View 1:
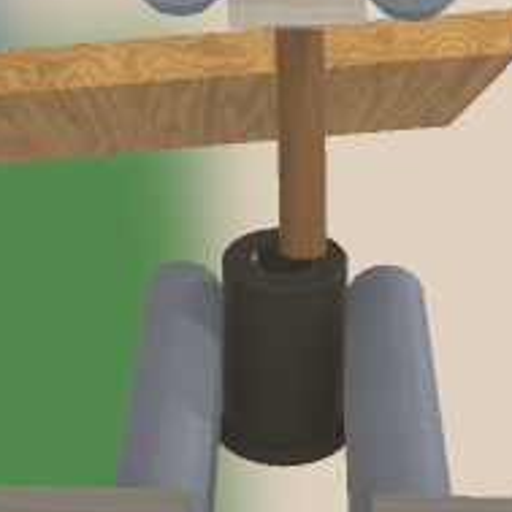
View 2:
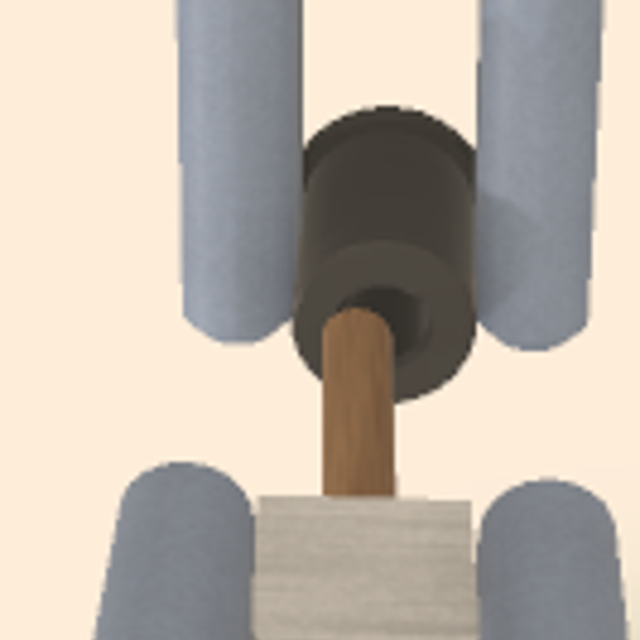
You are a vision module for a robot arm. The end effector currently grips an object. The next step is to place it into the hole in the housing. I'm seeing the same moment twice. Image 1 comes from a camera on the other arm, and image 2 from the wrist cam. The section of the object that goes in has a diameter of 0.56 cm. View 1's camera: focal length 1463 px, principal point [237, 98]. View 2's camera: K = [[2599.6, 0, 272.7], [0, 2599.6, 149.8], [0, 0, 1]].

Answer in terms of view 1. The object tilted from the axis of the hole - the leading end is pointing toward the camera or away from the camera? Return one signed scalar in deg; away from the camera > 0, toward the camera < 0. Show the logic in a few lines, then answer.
Leading end at [303, 249]
20 mm back along its center line: [300, 89]
If it were straight, that would be at [306, 96]
The difference has a component of 8.0 px away from the camera
At about 3.46 px/mm, that's 8.0 / 3.46 = 2.3 mm
Its back end leans asin(2.3 / 20) = 7° that way, so its leading end points toward the camera
Answer: -7

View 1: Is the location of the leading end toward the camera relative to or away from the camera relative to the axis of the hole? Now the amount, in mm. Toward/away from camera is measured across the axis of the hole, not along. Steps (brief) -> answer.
View 1: leading end at [303, 249], hole at [285, 256]
View 2: leading end at [356, 337], hole at [383, 326]
Let g be the gap along the axis, d the offset away from view 1's camera, and s the offset to the right in view 1
s ≈ 2.2 mm
In view 1 it looks 0.8 mm out along the axis: 0.87 g + 0.5 d = 0.8
In view 2 it looks 1.0 mm out along the axis: 0.48 g + 0.88 d + 0.01 s = 1.0
Solving: g = 0.4 mm, d = 0.9 mm
Answer: Away, 0.9 mm

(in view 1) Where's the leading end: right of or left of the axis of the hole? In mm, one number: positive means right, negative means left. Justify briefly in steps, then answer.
Leading end at [303, 249], hole at [285, 256]
Gap along the axis ≈ 0.5 mm
Pushed straight in, it lands at [303, 253]
Its miss has a component of 18.2 px right
Scale that way ≈ 8.38 px/mm
Offset = 18.2 / 8.38 = 2.2 mm
Answer: 2.2

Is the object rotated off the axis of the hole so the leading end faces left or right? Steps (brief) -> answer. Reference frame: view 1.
Leading end at [303, 249]
20 mm back along its center line: [300, 89]
If it were straight, that would be at [306, 96]
The difference has a component of 6.4 px left
At about 8.72 px/mm, that's 6.4 / 8.72 = 0.7 mm
Its back end leans asin(0.7 / 20) = 2° that way, so its leading end points right
Answer: Right
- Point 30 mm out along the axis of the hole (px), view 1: [289, 20]
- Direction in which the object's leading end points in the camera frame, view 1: [0.03, 0.96, 0.29]
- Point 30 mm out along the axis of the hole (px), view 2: [376, 530]
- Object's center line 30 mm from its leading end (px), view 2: [360, 583]
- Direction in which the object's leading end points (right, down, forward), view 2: [0.02, -0.53, 0.85]
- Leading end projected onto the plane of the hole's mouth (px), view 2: [356, 334]

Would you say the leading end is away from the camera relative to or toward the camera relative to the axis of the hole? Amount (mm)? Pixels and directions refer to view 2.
Away, 0.9 mm

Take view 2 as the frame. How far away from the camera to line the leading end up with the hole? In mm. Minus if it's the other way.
-0.9
